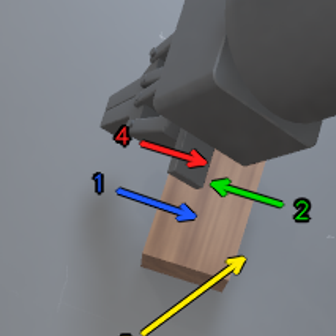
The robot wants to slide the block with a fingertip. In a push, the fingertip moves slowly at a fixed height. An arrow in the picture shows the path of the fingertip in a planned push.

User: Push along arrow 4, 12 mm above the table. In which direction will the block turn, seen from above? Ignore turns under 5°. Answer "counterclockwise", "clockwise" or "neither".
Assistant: clockwise
